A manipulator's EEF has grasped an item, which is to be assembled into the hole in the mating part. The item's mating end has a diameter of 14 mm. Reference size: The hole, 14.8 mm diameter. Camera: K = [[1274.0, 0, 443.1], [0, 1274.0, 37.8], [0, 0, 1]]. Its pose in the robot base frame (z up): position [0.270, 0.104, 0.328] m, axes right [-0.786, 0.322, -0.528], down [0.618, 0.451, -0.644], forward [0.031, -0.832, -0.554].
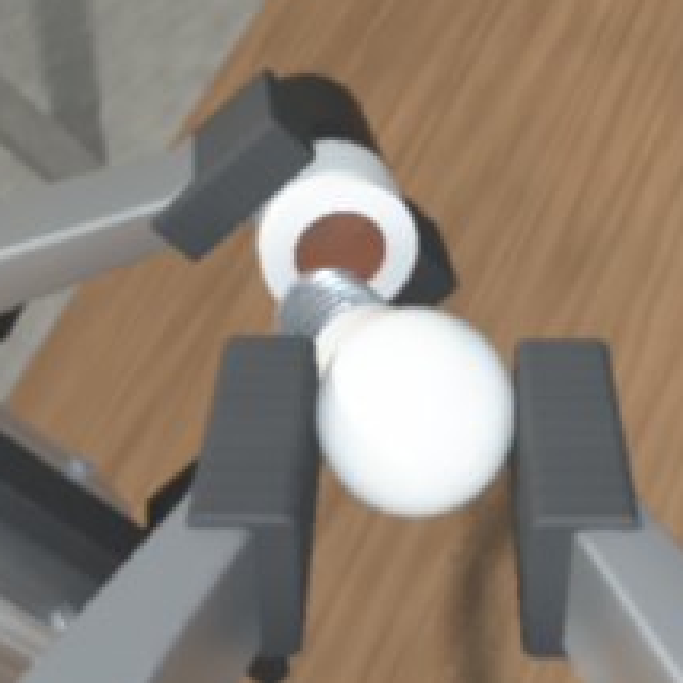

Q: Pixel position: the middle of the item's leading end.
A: (321, 314)
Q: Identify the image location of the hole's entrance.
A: (340, 252)
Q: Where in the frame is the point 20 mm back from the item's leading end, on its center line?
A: (383, 377)
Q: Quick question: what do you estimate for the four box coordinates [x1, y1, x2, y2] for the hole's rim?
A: [293, 210, 386, 293]
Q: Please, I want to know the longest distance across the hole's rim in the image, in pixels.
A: 96
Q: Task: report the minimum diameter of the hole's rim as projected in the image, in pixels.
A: 82
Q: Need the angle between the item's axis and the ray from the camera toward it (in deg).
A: 31.9
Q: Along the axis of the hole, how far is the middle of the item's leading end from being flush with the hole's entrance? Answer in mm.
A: 27.5 mm
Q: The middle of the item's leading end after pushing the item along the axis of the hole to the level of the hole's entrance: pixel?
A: (294, 217)
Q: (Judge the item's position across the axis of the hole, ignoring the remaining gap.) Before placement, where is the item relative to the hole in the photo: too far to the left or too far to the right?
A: It's too far to the left.
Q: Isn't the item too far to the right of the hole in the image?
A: No
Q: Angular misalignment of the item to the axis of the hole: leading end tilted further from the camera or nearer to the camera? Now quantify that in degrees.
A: 4.6° further
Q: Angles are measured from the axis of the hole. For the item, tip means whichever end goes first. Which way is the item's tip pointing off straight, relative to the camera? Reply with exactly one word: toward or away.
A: away
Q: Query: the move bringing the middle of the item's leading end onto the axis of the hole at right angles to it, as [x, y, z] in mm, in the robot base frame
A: [-1.3, 1.6, -9.6]
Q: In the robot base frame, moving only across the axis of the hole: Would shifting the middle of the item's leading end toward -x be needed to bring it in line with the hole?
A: yes
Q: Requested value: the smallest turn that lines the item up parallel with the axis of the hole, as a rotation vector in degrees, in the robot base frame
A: [2, 2, -15]
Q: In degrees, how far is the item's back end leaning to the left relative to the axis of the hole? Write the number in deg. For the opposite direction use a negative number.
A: -15.1
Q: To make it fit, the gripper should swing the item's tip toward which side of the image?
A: Right
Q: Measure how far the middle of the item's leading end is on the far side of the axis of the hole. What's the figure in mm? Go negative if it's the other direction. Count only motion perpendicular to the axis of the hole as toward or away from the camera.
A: -8.4
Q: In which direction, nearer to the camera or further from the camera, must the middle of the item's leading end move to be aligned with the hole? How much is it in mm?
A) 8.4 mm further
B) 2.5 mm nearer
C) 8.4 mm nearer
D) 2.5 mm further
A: A
